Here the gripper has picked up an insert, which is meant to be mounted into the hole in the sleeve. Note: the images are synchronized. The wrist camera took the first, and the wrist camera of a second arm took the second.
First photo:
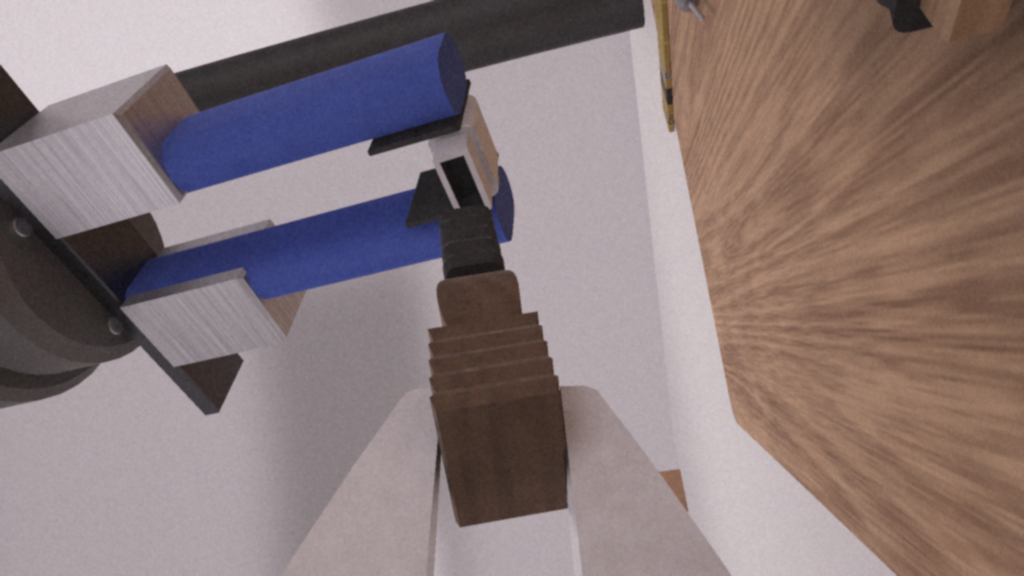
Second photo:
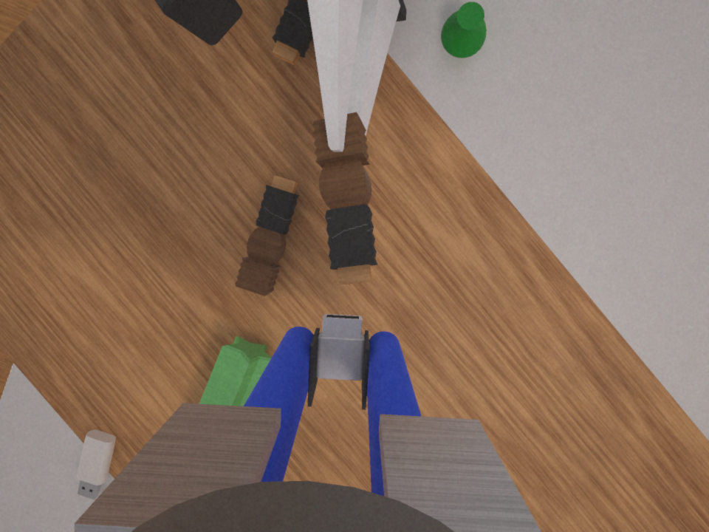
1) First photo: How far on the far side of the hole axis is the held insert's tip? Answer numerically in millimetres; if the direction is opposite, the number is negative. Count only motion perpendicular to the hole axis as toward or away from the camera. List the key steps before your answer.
The first photo: tip at (468, 238), hole at (462, 184)
The second photo: tip at (355, 283), hole at (342, 316)
Let g be the gap along the axis, d the offset away from the first photo's camera, and s the offset to the right in the first photo
s ≈ 1.7 mm
In the first photo it looks 10.6 mm out along the axis: 0.51 g + 0.86 d - 0.01 s = 10.6
In the second photo it looks 13.6 mm out along the axis: 0.98 g - 0.08 d + 0.18 s = 13.6
Solving: g = 13.9 mm, d = 4.1 mm
Final answer: 4.1

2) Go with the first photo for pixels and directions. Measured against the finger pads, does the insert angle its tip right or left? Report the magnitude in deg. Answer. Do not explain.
Left, 6°

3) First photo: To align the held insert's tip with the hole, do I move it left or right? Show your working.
Tip at (468, 238), hole at (462, 184)
Gap along the axis ≈ 13.9 mm
Pushed straight in, it lands at (470, 201)
Its miss has a component of 8.1 px right
Scale that way ≈ 4.66 px/mm
Offset = 8.1 / 4.66 = 1.7 mm
Final answer: Left

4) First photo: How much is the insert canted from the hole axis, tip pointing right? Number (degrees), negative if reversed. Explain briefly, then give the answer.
Tip at (468, 238)
50 mm back along its center line: (492, 381)
If it were straight, that would be at (459, 435)
The difference has a component of 28.6 px right
At about 7.08 px/mm, that's 28.6 / 7.08 = 4.0 mm
Its back end leans asin(4.0 / 50) = 5° that way, so its tip points left
Final answer: -5

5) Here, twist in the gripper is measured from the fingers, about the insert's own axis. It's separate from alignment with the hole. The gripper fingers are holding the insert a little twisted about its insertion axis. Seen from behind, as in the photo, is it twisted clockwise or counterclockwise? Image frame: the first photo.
Counterclockwise

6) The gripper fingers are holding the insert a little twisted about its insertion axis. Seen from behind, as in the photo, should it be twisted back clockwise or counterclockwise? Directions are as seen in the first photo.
Clockwise

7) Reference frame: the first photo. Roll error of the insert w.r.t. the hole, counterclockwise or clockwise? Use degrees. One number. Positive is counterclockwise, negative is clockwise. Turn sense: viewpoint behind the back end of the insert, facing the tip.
-13

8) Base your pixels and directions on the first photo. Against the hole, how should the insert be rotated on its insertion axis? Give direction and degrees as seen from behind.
Anticlockwise 13°

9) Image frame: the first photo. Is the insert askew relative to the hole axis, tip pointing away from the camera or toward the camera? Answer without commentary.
Away
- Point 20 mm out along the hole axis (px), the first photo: (459, 238)
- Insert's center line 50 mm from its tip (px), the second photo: (343, 162)
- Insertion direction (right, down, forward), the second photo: [-0.06, 1.00, 0.07]
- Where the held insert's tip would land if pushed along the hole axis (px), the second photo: (353, 317)
